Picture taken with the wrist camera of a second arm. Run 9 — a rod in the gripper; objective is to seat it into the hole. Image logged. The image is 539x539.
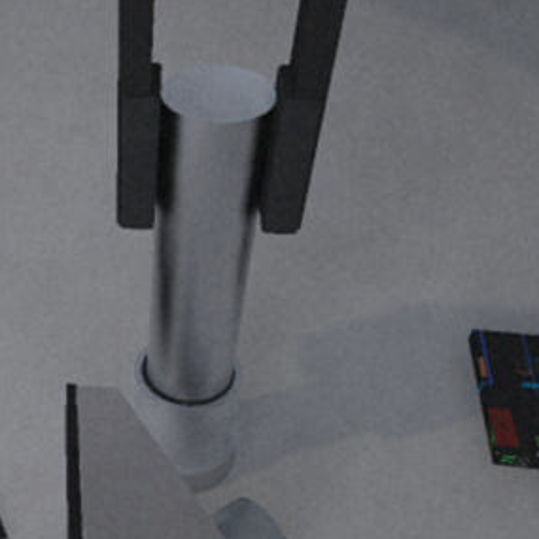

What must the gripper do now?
It's lined up and straight, so push it straight in.
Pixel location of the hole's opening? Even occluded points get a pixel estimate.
(188, 370)
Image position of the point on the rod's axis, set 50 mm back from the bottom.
(203, 233)
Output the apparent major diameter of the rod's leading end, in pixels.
86 px
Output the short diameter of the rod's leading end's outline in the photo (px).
61 px
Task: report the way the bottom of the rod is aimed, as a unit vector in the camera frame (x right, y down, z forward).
[0.03, 0.67, 0.74]
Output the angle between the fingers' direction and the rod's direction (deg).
0.2°
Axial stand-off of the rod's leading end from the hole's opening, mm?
1.2 mm
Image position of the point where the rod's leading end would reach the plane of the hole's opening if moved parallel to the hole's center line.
(189, 371)
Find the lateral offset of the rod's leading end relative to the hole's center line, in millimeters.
0.4 mm
